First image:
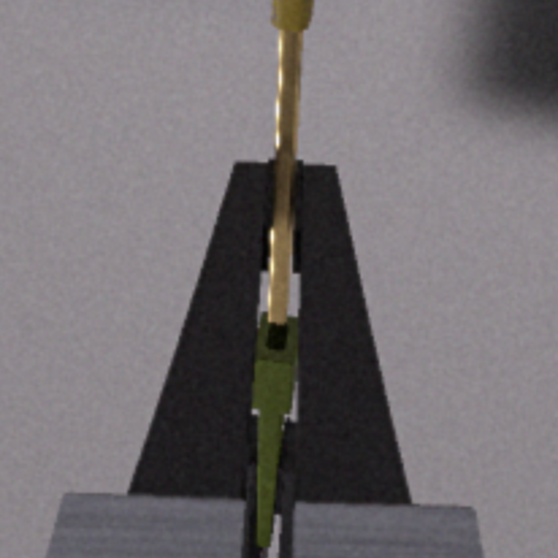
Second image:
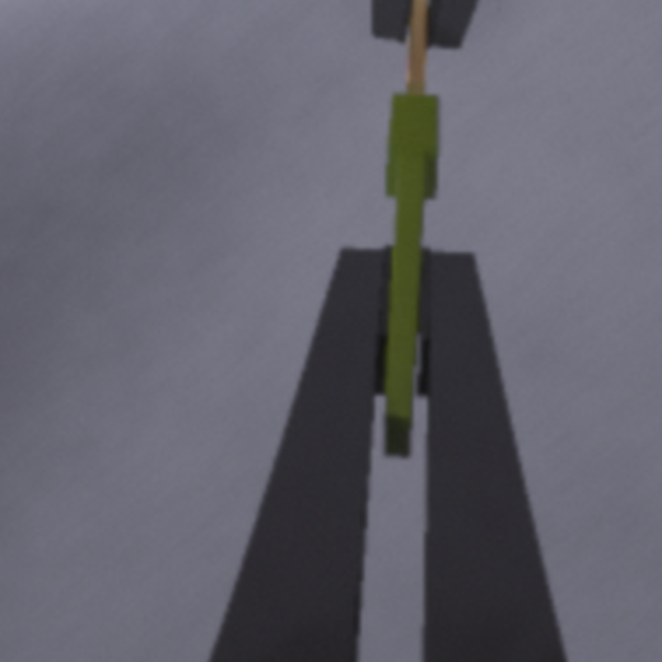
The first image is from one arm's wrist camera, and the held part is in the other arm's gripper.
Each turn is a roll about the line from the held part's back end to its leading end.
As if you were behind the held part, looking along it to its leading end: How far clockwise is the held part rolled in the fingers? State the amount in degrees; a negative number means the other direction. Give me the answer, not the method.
0.0
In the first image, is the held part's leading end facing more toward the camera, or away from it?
Toward
